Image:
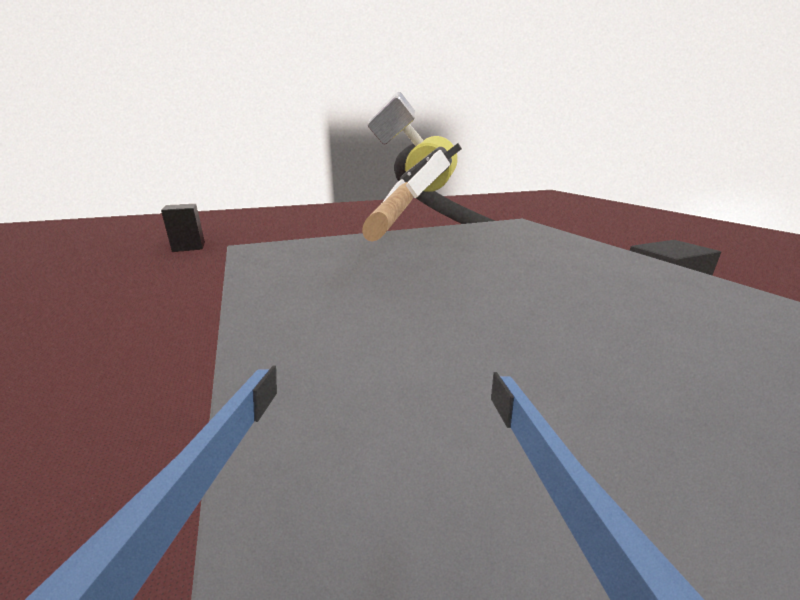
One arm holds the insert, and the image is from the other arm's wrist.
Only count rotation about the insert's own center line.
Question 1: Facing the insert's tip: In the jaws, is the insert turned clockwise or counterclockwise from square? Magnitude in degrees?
counterclockwise, 16 degrees
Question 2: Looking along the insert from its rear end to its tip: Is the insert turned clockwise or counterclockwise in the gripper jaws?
clockwise
